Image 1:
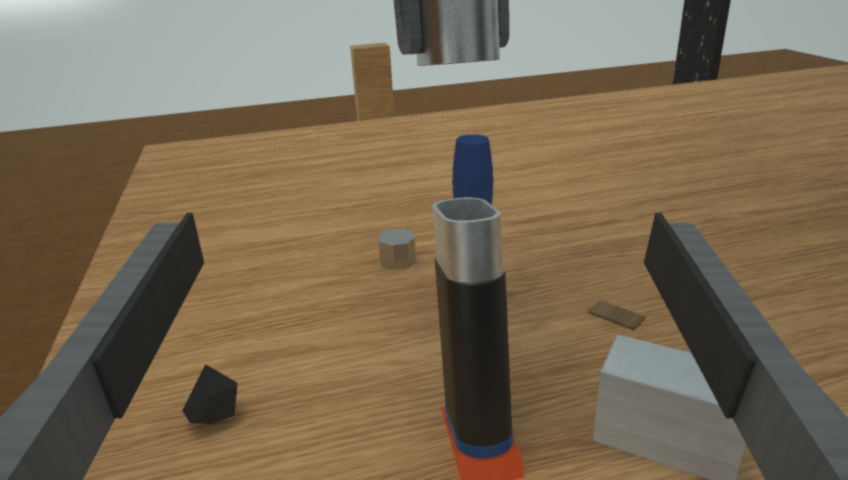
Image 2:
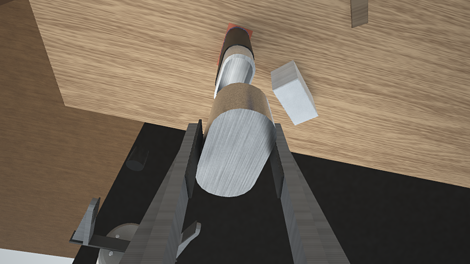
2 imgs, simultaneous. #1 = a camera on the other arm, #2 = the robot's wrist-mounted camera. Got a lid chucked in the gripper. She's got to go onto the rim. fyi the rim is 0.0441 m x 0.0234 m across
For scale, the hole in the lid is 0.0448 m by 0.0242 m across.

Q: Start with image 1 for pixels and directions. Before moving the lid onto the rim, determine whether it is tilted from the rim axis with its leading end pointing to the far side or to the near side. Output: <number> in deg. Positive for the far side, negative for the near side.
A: 0
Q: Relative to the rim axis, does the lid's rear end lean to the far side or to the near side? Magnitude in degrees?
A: 0 degrees
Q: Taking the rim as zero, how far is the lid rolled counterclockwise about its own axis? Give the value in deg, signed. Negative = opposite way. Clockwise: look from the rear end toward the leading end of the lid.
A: 0
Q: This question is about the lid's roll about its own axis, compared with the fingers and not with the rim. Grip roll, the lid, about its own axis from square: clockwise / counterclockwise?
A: clockwise
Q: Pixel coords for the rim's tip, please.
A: (465, 209)
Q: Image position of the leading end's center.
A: (456, 63)
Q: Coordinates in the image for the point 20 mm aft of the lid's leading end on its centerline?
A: (453, 8)
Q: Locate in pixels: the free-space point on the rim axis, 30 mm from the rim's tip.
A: (460, 136)
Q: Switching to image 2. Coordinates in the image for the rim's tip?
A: (234, 83)
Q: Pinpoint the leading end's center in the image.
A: (233, 125)
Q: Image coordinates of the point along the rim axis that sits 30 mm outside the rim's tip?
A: (233, 101)
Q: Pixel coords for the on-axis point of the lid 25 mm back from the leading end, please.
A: (233, 155)
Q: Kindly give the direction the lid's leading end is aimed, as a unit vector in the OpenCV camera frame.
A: [0.00, -0.54, 0.84]
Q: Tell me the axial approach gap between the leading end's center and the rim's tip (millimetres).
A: 58.6 mm
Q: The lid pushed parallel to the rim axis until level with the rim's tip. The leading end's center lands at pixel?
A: (234, 84)
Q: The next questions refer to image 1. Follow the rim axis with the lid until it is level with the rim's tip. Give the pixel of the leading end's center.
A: (465, 208)
